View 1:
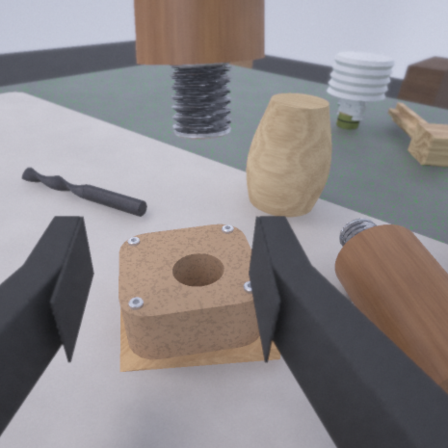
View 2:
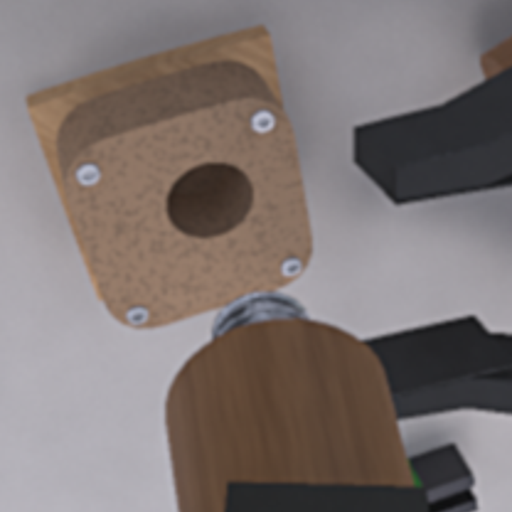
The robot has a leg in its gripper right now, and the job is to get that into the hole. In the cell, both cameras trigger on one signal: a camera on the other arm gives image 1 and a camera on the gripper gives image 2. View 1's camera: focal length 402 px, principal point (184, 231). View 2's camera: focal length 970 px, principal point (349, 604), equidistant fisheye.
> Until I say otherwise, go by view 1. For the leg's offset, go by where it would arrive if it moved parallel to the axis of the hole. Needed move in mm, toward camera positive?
1.5 mm
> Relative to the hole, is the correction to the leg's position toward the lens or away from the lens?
Toward the lens
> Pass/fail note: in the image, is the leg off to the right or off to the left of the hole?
Off to the right
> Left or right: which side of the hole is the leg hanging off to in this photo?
right
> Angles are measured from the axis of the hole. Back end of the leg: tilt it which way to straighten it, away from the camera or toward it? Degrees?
Toward the camera, 7°
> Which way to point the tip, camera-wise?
Away from the camera.
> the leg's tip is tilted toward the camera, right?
yes
